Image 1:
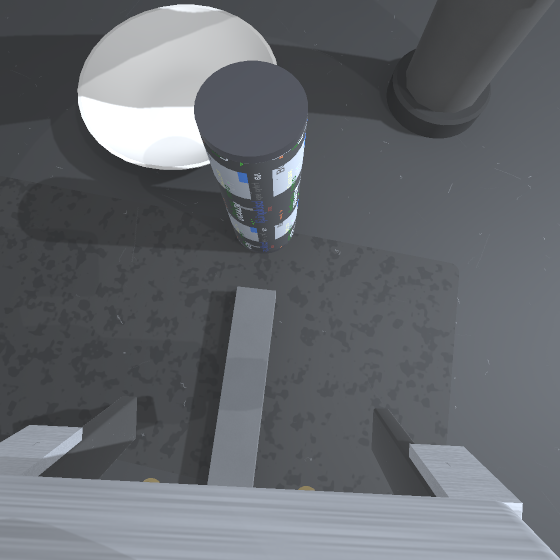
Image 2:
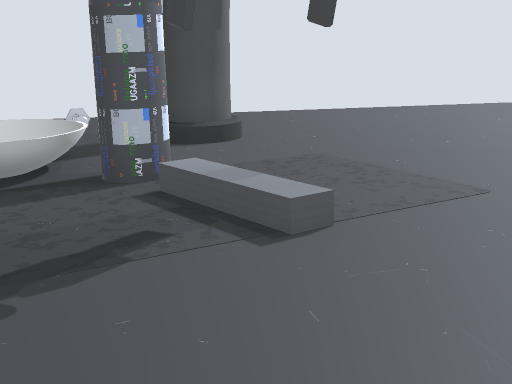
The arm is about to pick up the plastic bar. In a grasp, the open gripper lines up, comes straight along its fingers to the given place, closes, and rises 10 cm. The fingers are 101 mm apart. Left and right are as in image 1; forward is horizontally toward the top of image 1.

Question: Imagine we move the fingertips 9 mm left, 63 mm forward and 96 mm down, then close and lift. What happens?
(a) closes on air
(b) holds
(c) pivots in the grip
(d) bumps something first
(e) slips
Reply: b

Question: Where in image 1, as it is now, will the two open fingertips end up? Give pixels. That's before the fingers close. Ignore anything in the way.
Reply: (189, 306) and (319, 312)

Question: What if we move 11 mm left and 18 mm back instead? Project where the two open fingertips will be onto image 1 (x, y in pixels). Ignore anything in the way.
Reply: (107, 461) and (347, 473)

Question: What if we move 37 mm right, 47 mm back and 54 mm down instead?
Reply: (236, 488) and (416, 497)

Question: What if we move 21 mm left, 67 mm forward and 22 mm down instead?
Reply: (130, 279) and (313, 287)

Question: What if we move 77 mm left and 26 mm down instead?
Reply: (9, 407) and (205, 417)

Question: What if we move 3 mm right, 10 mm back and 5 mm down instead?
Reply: (146, 438) and (376, 449)

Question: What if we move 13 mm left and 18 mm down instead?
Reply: (127, 409) and (333, 419)

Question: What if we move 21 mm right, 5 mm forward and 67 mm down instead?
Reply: (216, 389) and (373, 396)

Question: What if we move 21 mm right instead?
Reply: (187, 416) and (420, 427)
